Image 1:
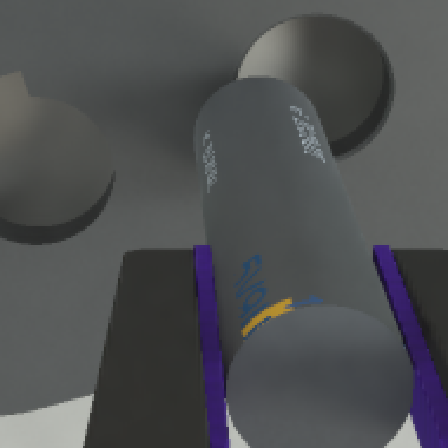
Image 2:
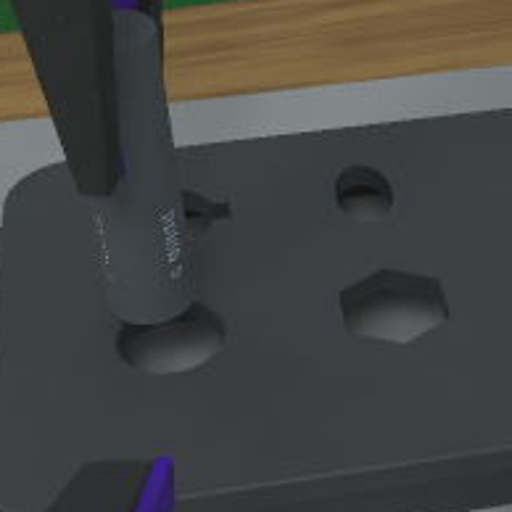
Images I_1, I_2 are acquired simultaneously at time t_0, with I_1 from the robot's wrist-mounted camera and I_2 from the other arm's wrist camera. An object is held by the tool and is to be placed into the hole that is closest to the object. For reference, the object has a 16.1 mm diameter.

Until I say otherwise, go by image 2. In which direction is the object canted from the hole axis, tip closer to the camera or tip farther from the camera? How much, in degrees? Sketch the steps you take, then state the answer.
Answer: If it were straight, the object would be seen about 51° from end-on
It's seen about 51° from end-on
Its rear end leans 51 - 51 = 0°
Answer: 0 degrees

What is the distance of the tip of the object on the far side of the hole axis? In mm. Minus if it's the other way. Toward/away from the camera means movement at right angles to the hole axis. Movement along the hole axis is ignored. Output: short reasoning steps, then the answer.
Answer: Image 2: tip at [153, 296], hole at [170, 334]
Image 1: tip at [257, 136], hole at [313, 90]
Let g be the gap along the axis, d the offset away from image 2's camera, and s the offset to the right in image 2
s ≈ -2.0 mm
In image 2 it looks 7.7 mm out along the axis: 0.76 g + 0.65 d = 7.7
In image 1 it looks -8.6 mm across the axis (right is positive): -1.0 d - 0.01 s = -8.6
Solving: g = 2.8 mm, d = 8.6 mm
Answer: 8.6
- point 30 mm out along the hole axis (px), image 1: [349, 189]
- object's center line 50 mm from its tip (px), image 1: [309, 347]
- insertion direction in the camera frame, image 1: [-0.01, -0.26, 0.96]
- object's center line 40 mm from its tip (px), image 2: [122, 118]
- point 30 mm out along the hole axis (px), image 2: [149, 203]
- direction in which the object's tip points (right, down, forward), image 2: [0.02, 0.81, 0.58]
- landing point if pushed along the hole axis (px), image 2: [155, 307]
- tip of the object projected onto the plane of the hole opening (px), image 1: [255, 127]

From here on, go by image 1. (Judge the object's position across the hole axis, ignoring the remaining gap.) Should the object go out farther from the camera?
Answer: No
